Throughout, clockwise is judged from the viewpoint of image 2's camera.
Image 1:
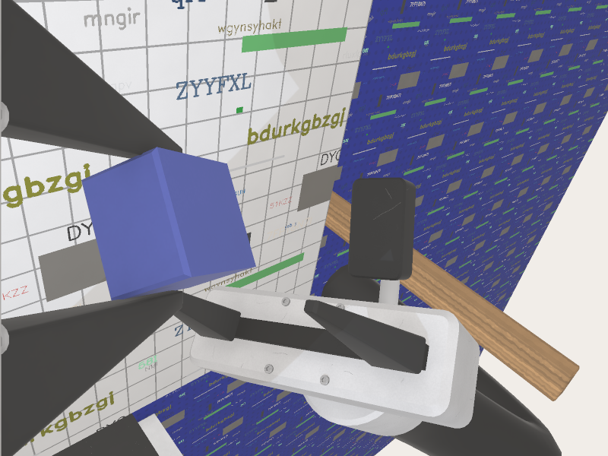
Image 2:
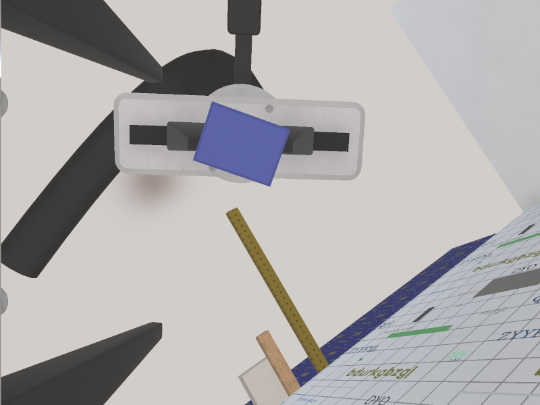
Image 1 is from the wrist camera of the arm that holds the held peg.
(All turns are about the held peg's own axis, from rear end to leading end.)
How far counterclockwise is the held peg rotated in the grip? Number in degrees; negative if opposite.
-17
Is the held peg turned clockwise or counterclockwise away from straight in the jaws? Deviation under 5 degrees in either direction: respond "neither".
Clockwise
